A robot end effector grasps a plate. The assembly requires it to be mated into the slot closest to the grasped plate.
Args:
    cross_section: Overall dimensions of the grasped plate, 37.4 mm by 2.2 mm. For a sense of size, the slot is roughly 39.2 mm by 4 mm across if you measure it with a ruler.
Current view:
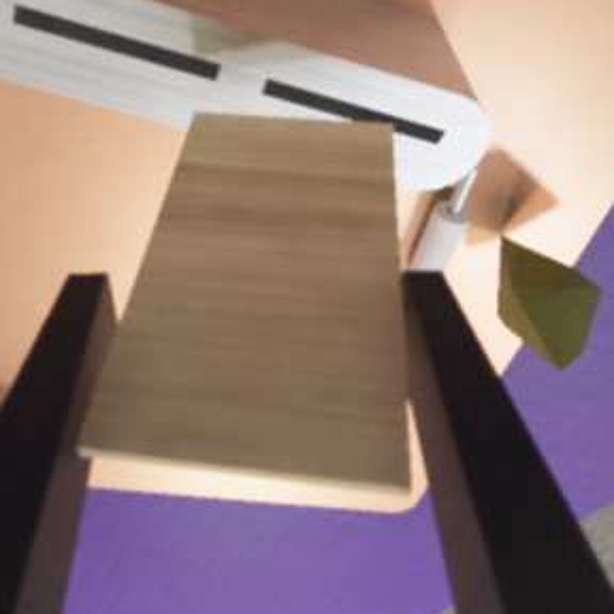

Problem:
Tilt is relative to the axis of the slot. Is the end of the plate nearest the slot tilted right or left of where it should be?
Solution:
right
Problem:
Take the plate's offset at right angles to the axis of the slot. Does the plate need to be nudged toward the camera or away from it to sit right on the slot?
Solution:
Away from it
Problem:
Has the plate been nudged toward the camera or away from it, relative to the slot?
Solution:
Toward it
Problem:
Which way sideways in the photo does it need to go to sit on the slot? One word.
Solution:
right
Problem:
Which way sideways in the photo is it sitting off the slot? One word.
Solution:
left
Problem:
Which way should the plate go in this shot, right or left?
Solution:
It should go right.
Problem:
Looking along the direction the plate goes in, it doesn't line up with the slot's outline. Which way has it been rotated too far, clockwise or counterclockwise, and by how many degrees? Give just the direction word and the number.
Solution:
counterclockwise 19
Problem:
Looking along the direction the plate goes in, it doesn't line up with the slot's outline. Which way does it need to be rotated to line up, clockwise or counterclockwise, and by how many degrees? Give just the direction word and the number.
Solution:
clockwise 19
